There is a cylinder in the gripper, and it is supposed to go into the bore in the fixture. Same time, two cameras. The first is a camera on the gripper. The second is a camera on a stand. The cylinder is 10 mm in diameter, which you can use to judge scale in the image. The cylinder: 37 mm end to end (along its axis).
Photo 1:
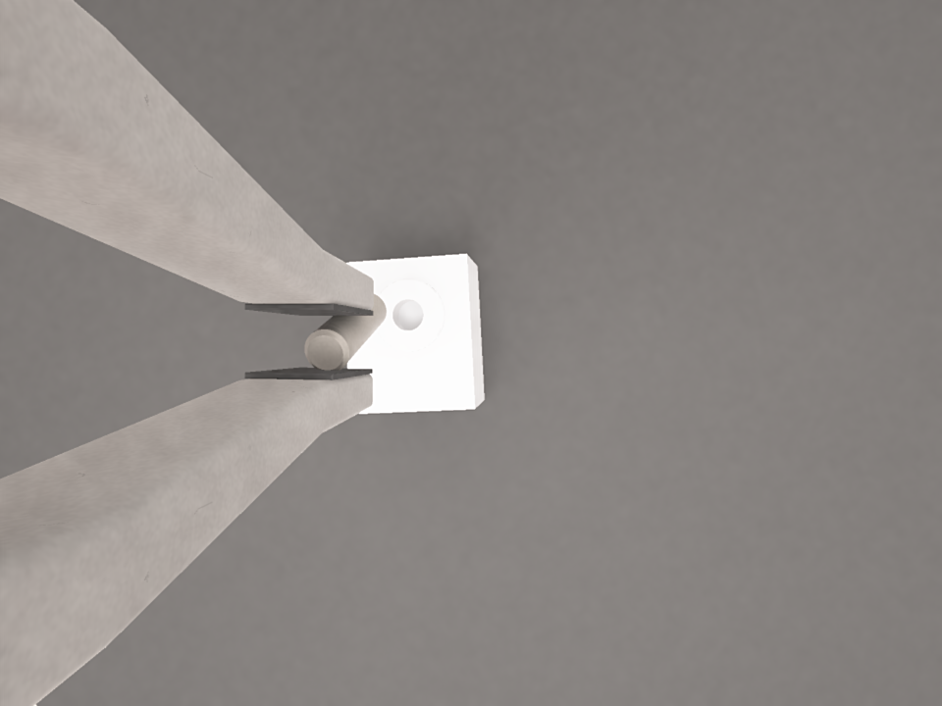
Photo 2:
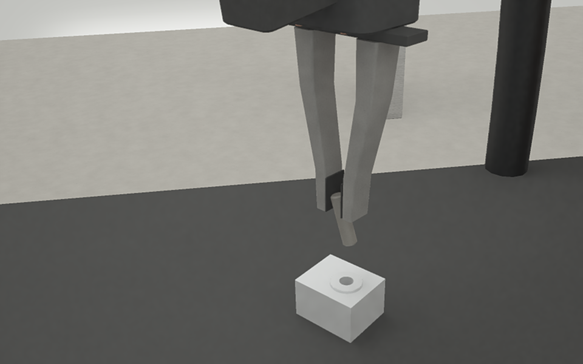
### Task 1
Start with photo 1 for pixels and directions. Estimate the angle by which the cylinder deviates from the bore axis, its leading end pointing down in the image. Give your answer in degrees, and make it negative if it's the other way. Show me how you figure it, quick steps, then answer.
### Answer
Leading end at (369, 309)
30 mm back along its center line: (334, 343)
If it were straight, that would be at (330, 301)
The difference has a component of 41.6 px down in the image
At about 4.49 px/mm, that's 41.6 / 4.49 = 9.3 mm
Its back end leans asin(9.3 / 30) = 18° that way, so its leading end points up in the image
Final answer: -18
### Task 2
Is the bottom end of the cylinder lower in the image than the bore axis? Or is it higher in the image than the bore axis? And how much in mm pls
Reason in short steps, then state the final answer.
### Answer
Leading end at (369, 309), bore at (407, 315)
Gap along the axis ≈ 29.3 mm
Pushed straight in, it lands at (396, 314)
Its miss has a component of 0.5 px up in the image
Scale that way ≈ 3.14 px/mm
Offset = 0.5 / 3.14 = 0.2 mm
Final answer: 0.2 mm higher
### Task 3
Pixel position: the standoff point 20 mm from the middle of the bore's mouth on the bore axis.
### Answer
(392, 311)
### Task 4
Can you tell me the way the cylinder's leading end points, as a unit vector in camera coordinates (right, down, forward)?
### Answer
[0.10, -0.32, 0.94]
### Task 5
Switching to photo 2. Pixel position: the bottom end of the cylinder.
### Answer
(350, 243)
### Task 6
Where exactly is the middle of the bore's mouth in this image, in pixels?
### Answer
(346, 280)
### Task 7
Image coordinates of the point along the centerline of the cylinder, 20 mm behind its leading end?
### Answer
(343, 217)
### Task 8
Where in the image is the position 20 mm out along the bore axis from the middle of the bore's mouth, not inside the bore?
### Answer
(346, 257)
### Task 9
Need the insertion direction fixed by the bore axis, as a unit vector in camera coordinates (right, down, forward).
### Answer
[0.03, 0.89, 0.46]
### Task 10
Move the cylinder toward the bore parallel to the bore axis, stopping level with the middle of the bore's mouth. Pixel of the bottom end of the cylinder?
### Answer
(350, 278)
